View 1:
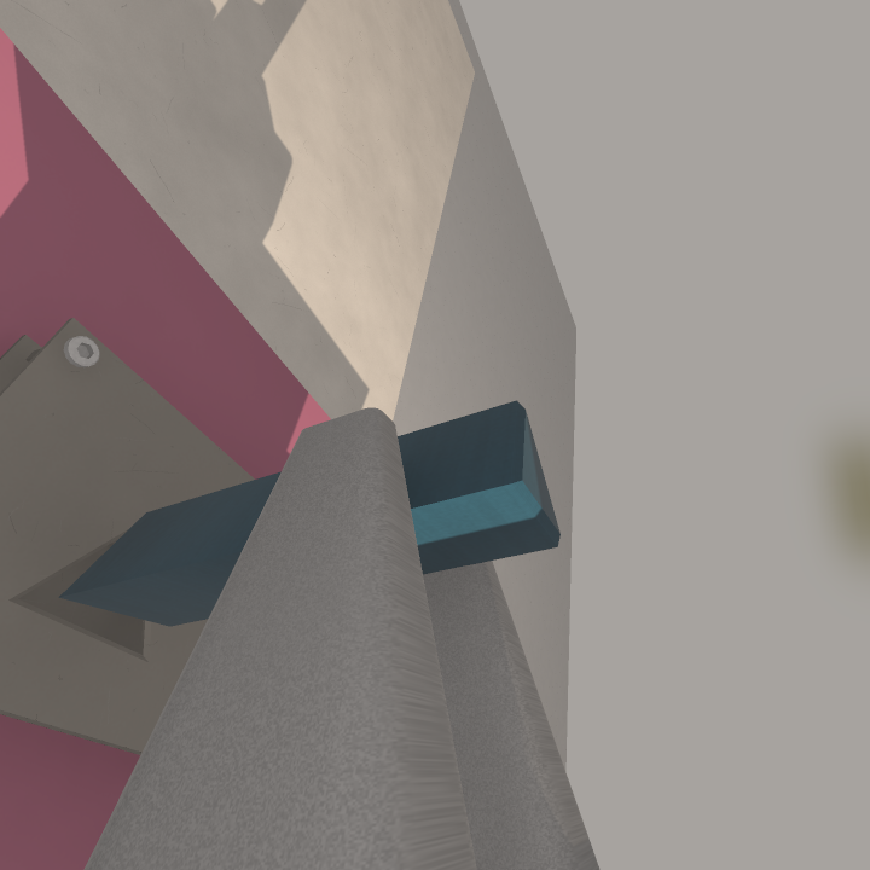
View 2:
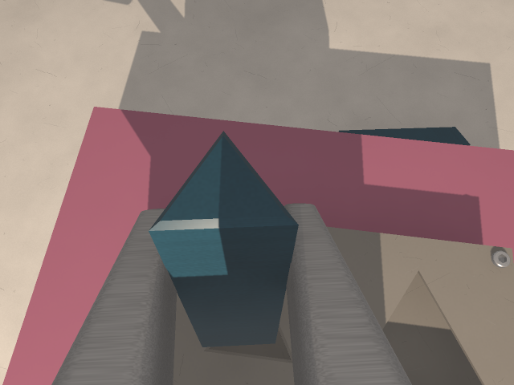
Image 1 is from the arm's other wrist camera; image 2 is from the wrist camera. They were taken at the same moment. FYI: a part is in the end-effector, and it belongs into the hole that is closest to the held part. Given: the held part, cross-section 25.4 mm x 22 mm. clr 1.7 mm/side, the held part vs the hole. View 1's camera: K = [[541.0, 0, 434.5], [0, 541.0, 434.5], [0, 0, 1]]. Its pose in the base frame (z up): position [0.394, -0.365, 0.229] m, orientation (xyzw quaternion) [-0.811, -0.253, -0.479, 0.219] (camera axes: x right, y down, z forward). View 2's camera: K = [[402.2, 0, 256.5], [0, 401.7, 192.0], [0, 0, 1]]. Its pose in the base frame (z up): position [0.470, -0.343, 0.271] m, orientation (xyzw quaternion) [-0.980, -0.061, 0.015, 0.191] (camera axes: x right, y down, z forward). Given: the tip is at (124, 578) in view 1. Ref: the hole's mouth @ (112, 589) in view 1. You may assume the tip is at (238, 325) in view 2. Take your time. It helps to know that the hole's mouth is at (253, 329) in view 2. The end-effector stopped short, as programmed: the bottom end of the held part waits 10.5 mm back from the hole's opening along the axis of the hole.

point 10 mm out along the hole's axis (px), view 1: (141, 590)
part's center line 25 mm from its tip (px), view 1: (218, 554)
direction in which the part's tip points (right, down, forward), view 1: [-0.91, 0.27, 0.33]
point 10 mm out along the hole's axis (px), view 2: (252, 327)
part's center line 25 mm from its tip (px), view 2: (236, 302)
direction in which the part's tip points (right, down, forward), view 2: [-0.01, 0.55, 0.84]
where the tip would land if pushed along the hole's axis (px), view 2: (239, 326)
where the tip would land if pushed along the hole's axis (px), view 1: (93, 578)
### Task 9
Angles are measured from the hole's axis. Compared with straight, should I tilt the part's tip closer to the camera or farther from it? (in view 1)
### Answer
Farther from the camera.
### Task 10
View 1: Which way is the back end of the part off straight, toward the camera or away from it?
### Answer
Away from the camera, by 4°.
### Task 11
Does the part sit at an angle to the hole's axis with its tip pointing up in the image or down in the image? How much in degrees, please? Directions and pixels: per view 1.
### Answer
10° down
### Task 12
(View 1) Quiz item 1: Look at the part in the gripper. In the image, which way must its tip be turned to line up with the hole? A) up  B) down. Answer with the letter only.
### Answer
A
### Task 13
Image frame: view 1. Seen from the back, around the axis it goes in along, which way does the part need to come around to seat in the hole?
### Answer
Clockwise
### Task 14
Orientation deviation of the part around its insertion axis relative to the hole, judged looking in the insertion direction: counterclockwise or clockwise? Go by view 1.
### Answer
counterclockwise
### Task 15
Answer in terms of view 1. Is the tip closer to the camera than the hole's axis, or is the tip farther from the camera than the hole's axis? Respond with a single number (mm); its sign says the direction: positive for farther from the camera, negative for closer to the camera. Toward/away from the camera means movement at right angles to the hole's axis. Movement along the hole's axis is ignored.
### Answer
-4.6
